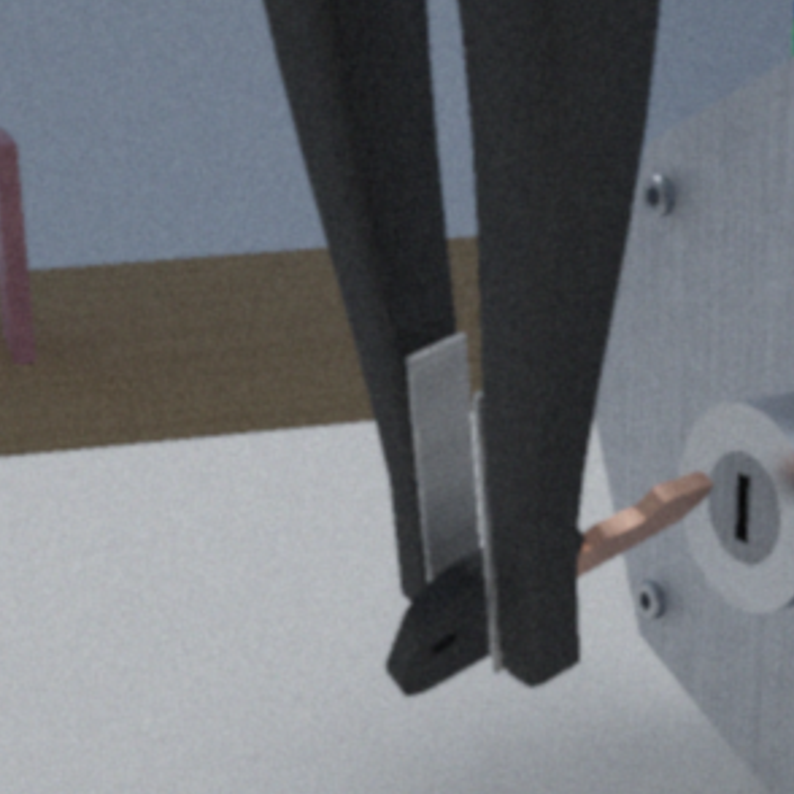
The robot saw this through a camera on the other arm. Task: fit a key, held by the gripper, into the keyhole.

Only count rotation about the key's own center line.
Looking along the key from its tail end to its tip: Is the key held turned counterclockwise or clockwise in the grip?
Clockwise
